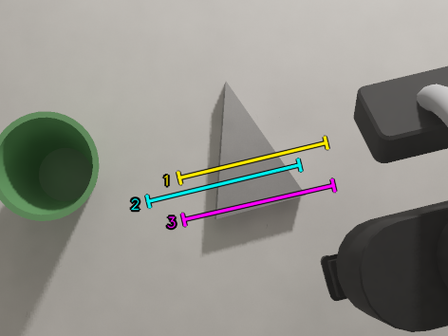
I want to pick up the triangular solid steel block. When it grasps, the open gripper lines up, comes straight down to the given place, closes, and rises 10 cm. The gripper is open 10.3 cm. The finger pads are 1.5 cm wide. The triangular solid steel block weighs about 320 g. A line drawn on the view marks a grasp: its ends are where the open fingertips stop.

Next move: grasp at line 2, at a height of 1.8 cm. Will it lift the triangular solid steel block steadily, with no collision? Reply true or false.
false
